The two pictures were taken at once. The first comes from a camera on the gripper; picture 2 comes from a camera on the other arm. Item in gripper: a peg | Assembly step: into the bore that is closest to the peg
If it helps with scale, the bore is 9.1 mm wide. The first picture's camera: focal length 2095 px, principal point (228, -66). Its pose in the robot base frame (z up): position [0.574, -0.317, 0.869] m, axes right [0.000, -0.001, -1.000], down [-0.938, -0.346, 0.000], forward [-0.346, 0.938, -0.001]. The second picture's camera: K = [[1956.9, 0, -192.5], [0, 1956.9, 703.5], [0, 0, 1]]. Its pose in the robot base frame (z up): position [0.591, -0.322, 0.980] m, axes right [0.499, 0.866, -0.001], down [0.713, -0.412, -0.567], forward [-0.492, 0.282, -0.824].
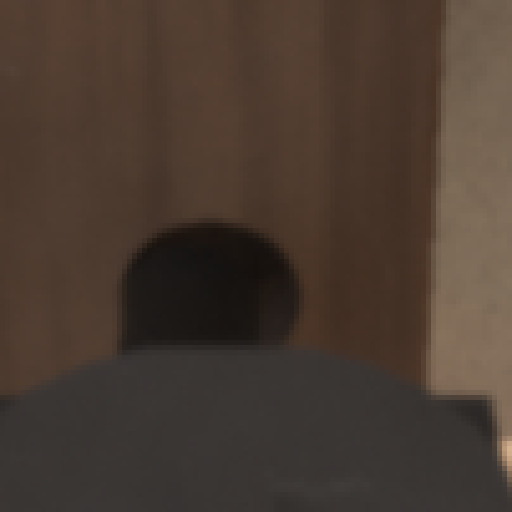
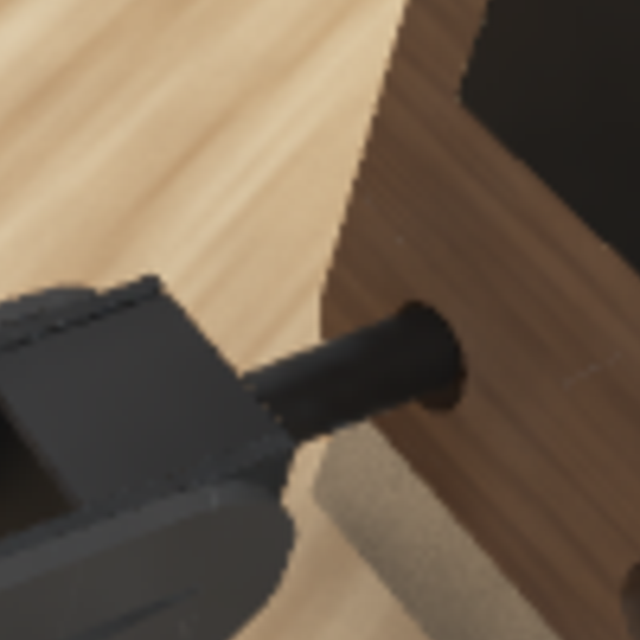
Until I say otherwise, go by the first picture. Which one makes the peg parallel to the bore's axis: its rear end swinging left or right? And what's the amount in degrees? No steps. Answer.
0°

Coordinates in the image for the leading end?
(188, 301)

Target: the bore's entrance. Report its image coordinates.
(210, 299)

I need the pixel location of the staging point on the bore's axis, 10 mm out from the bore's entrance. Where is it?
(208, 426)

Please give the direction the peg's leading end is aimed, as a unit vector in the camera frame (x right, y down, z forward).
[0.00, -0.41, 0.91]

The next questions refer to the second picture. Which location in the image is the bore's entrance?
(426, 357)

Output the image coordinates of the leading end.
(428, 348)

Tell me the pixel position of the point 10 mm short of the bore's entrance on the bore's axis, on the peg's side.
(318, 399)

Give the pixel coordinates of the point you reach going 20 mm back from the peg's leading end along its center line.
(208, 434)

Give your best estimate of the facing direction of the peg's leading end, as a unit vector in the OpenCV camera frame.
[0.90, -0.36, 0.24]

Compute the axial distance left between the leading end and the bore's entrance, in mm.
0

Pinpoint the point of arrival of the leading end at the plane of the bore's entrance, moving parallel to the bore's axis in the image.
(430, 348)

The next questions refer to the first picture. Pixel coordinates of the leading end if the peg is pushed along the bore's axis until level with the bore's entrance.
(188, 299)

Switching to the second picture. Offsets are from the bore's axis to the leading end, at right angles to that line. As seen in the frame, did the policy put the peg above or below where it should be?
Above

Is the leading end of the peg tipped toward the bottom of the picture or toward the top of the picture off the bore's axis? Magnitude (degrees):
0°
